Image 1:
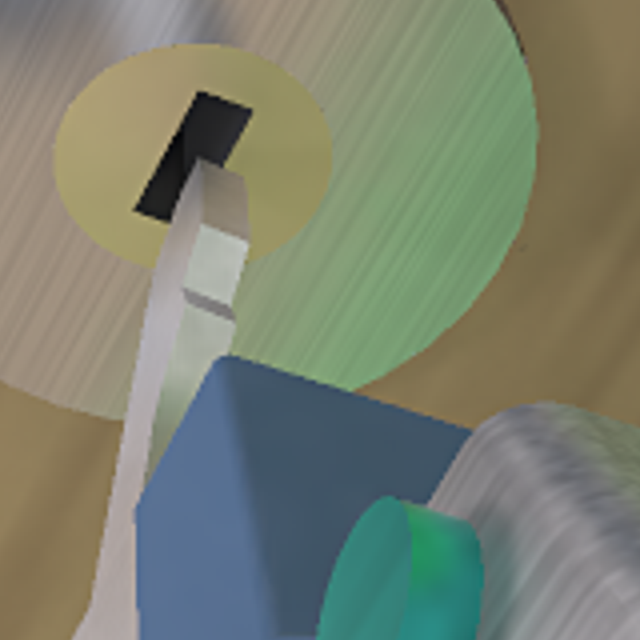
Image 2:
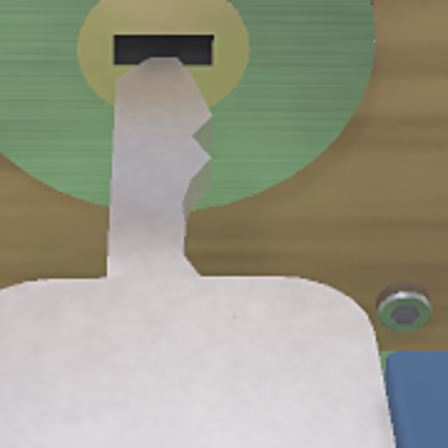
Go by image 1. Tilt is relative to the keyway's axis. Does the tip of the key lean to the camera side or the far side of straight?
It leans to the far side, by 3°.
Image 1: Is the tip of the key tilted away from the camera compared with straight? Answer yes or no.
yes
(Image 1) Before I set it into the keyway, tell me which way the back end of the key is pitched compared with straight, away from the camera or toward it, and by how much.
Toward the camera by 3°
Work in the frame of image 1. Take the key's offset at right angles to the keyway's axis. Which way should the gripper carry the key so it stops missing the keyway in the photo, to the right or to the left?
It should carry it to the left.
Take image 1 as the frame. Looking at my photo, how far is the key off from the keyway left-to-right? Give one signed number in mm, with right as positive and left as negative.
+0.8 mm
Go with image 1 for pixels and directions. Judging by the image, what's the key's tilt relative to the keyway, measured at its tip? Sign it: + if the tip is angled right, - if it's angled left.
7°
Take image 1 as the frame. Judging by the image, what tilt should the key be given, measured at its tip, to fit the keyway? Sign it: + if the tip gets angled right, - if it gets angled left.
-7°
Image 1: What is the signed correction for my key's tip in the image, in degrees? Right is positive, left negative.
-7°
